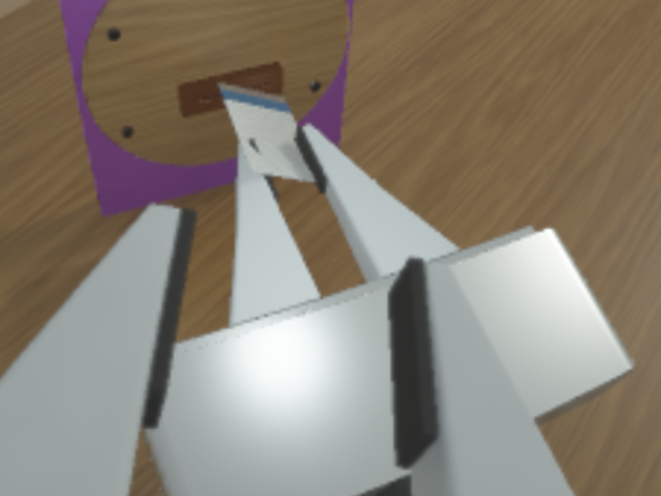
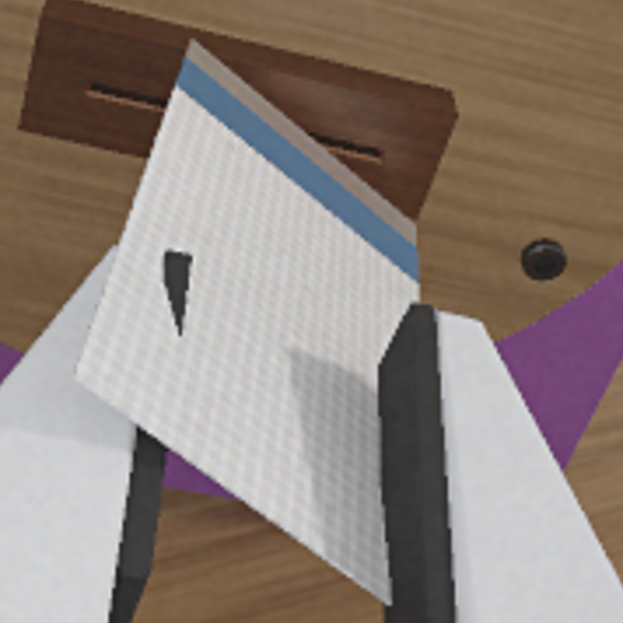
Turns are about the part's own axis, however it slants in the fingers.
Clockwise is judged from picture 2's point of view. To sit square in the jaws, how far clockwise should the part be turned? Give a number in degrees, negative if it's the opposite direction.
-26.4
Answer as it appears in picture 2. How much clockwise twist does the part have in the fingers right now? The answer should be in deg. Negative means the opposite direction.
26.4
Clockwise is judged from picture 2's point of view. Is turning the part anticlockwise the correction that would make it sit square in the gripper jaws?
Yes
